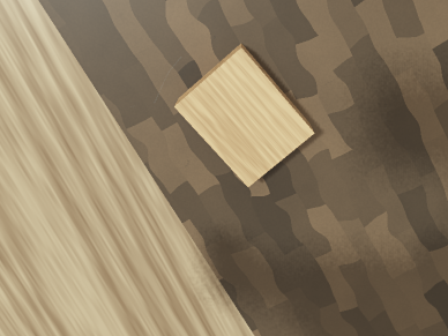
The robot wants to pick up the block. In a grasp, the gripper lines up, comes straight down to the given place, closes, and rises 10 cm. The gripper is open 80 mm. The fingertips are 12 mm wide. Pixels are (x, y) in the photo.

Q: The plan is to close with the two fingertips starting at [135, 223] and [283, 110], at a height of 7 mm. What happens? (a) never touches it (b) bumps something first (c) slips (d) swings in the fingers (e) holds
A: b
